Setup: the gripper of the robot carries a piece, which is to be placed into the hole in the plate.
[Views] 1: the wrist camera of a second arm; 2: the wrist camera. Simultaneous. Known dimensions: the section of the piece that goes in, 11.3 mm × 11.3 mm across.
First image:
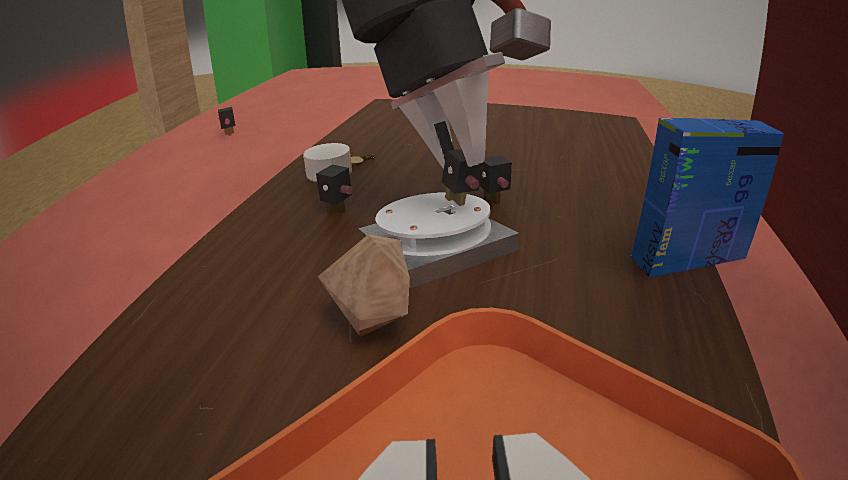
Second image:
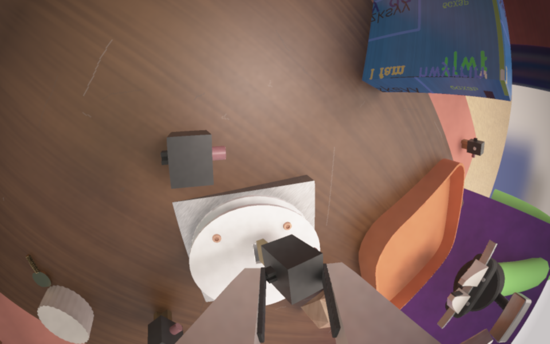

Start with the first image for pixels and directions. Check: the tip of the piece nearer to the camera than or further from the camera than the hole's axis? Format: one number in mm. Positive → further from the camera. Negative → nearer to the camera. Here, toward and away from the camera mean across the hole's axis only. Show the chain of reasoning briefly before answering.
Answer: The first image: tip at (457, 201), hole at (448, 210)
The second image: tip at (267, 246), hole at (266, 252)
Let g be the gap along the axis, d the offset away from the first image's camera, and s the offset to the right in the first image
s ≈ 6.0 mm
In the first image it looks 5.2 mm out along the axis: 0.94 g + 0.35 d = 5.2
In the second image it looks 1.3 mm across the axis (right is positive): -0.77 d + 0.64 s = 1.3
Solving: g = 4.3 mm, d = 3.3 mm
Final answer: 3.3

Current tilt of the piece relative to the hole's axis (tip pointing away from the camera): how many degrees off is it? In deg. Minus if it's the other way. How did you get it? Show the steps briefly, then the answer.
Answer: Tip at (457, 201)
20 mm back along its center line: (462, 172)
If it were straight, that would be at (454, 170)
The difference has a component of 1.6 px nearer to the camera
At about 0.46 px/mm, that's 1.6 / 0.46 = 3.5 mm
Its tail end leans asin(3.5 / 20) = 10° that way, so its tip points further from the camera
Final answer: 10

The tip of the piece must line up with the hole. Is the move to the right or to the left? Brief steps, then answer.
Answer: Tip at (457, 201), hole at (448, 210)
Gap along the axis ≈ 4.4 mm
Pushed straight in, it lands at (457, 208)
Its miss has a component of 9.7 px to the right
Scale that way ≈ 1.62 px/mm
Offset = 9.7 / 1.62 = 6.0 mm
Final answer: left

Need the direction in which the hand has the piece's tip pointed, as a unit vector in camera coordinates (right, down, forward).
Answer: [-0.13, 0.81, 0.57]

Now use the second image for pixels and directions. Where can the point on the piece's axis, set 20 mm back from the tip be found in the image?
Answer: (290, 266)

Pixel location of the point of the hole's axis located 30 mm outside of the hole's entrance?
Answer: (282, 294)

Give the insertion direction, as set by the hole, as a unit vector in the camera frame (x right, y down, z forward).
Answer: [-0.24, -0.29, 0.93]

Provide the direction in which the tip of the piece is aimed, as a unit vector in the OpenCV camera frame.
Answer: [-0.48, -0.13, 0.87]

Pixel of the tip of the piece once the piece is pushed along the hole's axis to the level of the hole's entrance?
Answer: (265, 241)

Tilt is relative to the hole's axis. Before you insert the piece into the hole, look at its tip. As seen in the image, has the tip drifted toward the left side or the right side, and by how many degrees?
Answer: The left side, 17 degrees

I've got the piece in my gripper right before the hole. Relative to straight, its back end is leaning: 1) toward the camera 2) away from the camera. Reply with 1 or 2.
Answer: 1

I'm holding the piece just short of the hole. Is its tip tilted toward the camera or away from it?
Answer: Away from the camera.
